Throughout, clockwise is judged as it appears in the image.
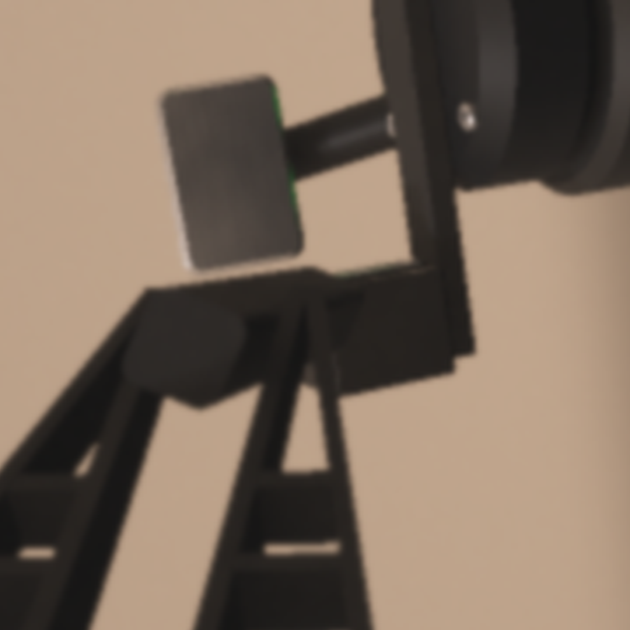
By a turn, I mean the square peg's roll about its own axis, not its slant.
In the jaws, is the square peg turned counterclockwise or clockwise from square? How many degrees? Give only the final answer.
Clockwise, 24°
